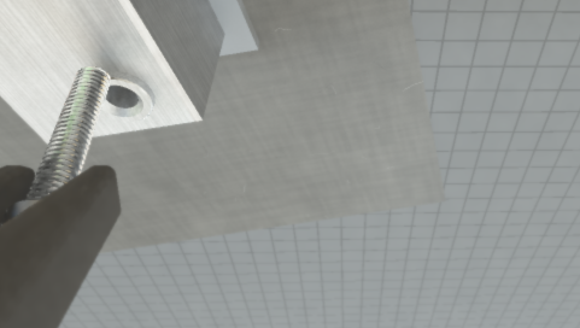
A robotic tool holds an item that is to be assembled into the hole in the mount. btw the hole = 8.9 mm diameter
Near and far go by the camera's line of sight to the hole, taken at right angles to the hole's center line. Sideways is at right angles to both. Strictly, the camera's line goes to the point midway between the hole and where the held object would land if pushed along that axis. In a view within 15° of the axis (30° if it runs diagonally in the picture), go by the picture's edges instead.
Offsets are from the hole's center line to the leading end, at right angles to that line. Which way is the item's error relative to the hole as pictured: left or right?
Left
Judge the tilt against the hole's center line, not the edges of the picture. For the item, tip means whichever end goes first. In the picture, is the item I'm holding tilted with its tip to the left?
Yes
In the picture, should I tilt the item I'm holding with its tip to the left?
No
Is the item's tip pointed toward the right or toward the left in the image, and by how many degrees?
Toward the left, 4°
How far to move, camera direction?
7 mm away from the camera.
